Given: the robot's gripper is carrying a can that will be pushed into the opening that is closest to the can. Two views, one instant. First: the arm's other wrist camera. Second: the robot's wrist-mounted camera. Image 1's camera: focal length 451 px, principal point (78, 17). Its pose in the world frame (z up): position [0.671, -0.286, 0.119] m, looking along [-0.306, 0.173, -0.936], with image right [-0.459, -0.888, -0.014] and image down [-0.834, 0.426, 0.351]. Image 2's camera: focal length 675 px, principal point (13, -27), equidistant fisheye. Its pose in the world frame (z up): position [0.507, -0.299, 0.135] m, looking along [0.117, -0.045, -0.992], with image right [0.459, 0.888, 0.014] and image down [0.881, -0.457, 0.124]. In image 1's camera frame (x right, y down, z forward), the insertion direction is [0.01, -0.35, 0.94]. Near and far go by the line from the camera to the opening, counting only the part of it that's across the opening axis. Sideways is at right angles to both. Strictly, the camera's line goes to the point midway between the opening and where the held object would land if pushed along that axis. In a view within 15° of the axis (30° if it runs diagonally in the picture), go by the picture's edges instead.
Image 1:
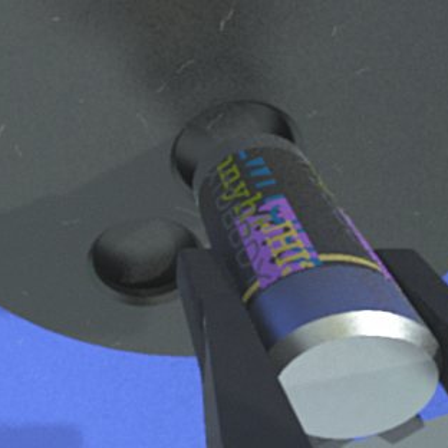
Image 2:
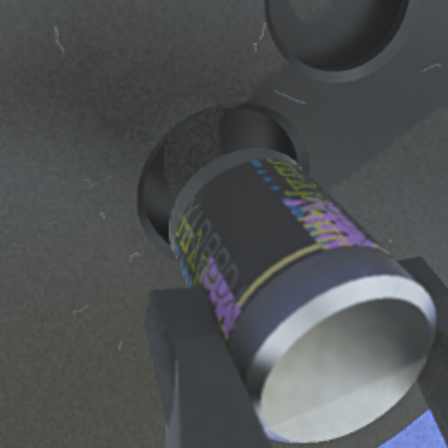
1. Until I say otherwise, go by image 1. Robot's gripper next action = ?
It's lined up and straight, so slide it straight in.
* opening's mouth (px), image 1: (236, 158)
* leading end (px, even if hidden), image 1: (247, 176)
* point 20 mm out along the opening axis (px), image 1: (263, 212)
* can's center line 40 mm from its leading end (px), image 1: (324, 329)
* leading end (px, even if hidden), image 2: (239, 214)
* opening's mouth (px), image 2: (226, 189)
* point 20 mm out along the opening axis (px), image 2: (259, 235)
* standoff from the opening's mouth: 9 mm
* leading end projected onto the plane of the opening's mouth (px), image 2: (226, 194)
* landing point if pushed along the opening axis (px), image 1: (236, 154)
